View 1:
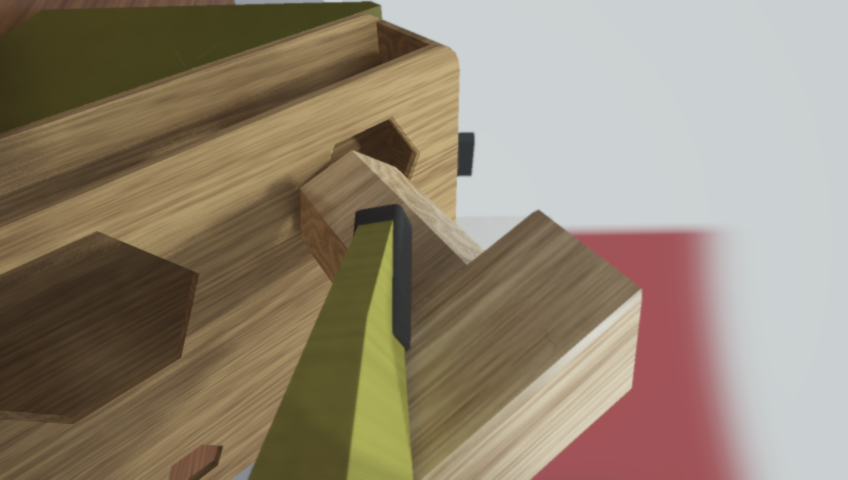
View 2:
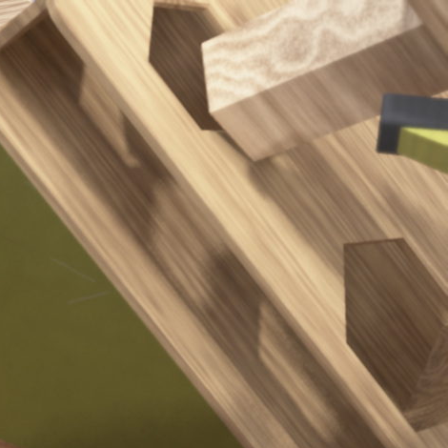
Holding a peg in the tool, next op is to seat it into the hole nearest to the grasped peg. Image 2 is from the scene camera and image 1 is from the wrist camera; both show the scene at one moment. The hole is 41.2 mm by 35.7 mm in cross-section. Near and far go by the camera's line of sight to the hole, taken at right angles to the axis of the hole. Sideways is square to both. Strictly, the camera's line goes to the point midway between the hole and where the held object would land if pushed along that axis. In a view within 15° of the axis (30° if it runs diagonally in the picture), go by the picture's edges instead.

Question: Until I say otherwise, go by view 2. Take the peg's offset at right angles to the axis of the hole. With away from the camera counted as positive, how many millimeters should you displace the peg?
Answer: -1.7 mm
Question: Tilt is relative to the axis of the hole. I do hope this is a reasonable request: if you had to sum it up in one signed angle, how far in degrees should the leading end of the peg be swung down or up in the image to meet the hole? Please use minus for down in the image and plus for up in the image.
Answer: -9°
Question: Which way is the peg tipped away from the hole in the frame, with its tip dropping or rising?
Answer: rising
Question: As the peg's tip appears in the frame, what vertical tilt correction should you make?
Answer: Tip tilted down
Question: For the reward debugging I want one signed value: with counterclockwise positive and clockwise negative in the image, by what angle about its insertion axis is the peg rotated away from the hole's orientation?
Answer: 19°
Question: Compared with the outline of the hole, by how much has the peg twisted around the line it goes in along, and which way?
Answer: Anticlockwise, 19°.
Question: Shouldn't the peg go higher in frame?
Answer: Yes
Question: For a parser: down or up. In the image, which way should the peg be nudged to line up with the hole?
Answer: up
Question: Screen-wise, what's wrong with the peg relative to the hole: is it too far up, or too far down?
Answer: It's too far down on the screen.
